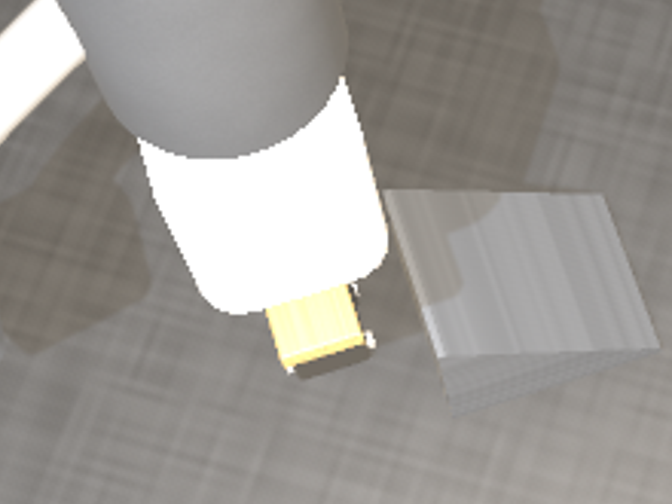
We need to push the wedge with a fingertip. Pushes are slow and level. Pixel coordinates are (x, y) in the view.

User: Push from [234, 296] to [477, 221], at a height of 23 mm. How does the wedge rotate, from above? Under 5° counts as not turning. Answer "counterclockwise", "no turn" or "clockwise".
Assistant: clockwise
